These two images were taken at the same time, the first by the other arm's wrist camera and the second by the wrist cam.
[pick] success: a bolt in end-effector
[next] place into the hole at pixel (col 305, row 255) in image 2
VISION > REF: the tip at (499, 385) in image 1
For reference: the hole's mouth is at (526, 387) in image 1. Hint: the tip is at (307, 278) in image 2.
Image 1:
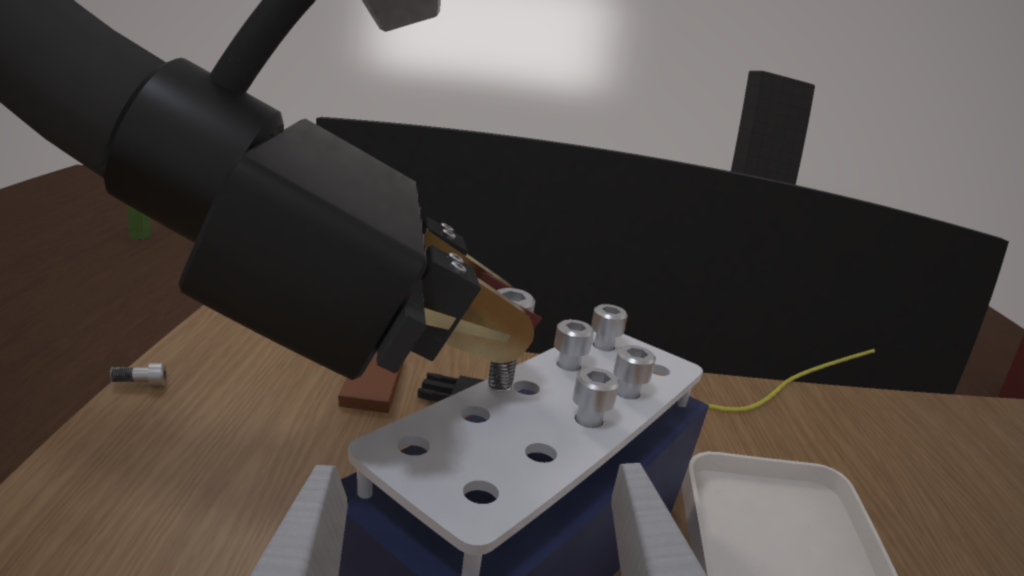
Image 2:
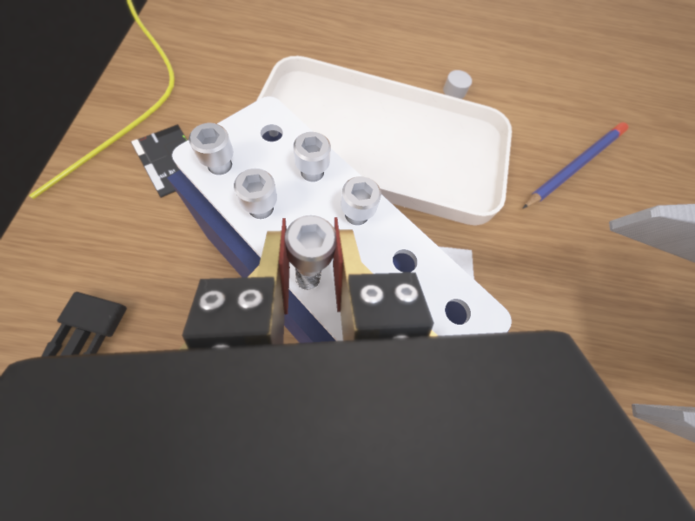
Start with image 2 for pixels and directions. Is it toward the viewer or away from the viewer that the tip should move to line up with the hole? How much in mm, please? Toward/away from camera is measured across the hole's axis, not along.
11 mm away

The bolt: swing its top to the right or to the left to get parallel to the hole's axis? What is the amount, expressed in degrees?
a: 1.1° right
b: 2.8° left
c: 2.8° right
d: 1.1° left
b

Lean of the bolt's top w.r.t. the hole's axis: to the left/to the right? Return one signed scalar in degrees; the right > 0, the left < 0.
2.8

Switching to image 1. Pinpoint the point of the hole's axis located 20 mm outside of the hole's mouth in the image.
(533, 341)

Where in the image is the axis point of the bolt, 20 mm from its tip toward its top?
(507, 339)

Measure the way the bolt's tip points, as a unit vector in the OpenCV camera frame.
[-0.14, 0.91, 0.40]

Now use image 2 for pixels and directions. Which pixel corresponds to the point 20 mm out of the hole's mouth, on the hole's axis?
(304, 233)

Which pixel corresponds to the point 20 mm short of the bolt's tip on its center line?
(309, 259)

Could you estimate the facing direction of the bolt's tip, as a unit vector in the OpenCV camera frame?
[-0.14, 0.38, 0.91]

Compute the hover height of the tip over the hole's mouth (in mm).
1

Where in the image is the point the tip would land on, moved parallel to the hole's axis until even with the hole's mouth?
(307, 280)

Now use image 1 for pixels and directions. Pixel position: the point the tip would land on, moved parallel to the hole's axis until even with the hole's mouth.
(499, 387)

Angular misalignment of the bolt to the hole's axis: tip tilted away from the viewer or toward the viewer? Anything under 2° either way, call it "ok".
away

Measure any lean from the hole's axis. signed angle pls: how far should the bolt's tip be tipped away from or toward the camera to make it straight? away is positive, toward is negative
-2.7°
